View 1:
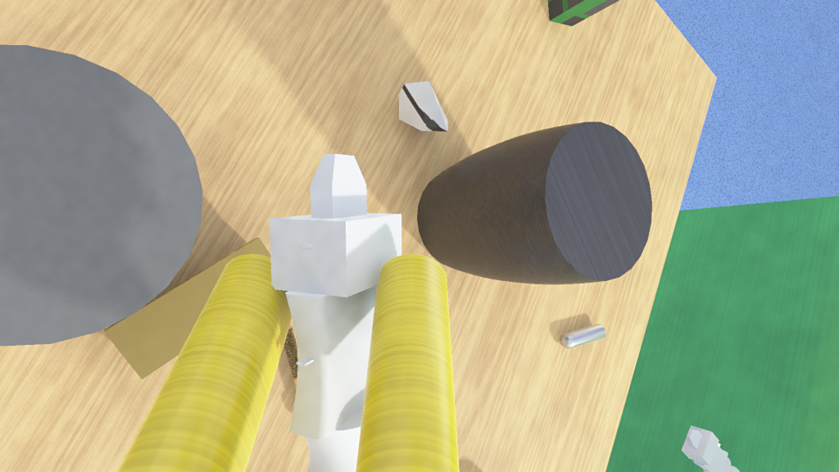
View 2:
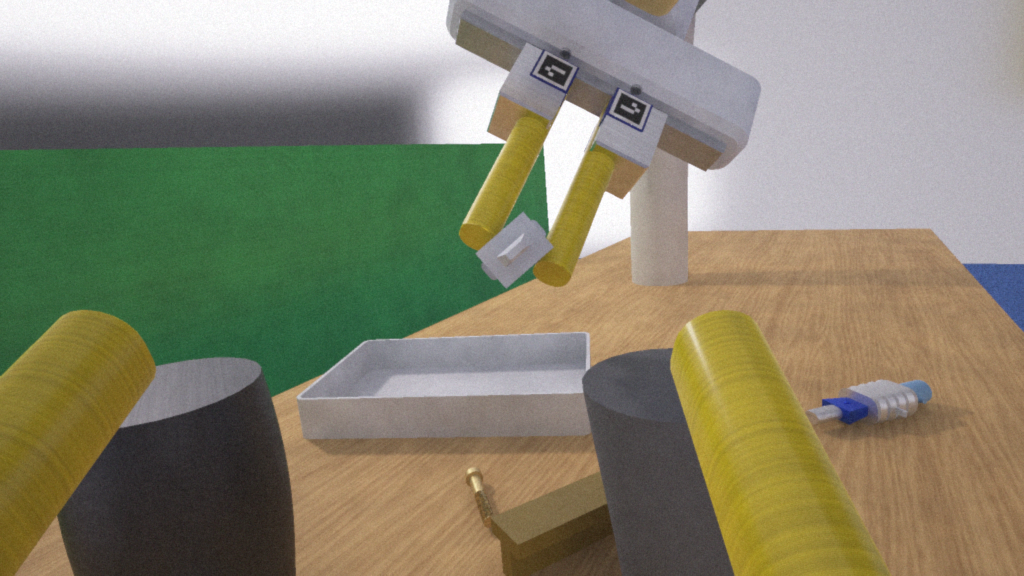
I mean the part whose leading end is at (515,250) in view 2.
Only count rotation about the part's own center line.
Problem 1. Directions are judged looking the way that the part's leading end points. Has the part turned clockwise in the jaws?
no

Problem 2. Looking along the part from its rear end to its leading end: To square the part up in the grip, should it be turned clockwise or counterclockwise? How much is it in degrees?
23° clockwise

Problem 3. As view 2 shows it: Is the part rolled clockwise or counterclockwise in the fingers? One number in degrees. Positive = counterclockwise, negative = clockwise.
-23
